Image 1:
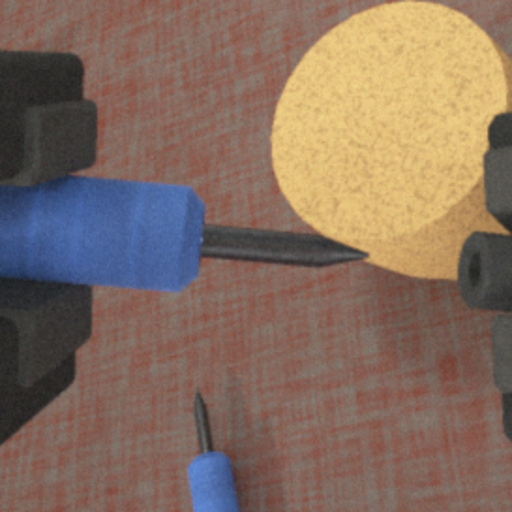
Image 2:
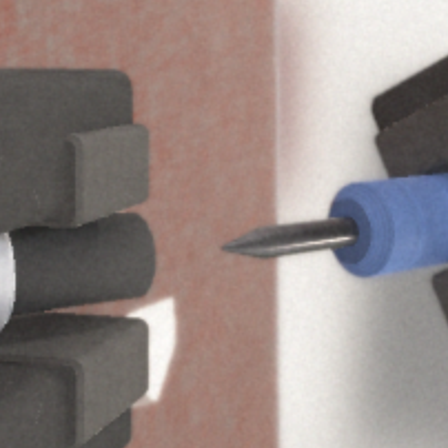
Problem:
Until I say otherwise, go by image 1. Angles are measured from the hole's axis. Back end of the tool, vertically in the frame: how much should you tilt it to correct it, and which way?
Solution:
1.5°, up
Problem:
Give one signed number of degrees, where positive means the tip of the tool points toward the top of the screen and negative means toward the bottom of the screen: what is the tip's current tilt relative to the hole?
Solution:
1.5
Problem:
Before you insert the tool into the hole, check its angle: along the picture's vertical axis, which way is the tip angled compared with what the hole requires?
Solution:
Up
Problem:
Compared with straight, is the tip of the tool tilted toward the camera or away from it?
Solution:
The tip is tilted 8.0° toward the camera.
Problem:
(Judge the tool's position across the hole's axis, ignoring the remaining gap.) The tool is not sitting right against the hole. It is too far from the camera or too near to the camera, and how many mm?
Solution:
Too far from the camera, by 3.3 mm.
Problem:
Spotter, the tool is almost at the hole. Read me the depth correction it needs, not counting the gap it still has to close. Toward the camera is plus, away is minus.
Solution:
+3.3 mm
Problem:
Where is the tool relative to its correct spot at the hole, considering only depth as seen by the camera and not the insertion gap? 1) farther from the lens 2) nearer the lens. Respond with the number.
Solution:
1
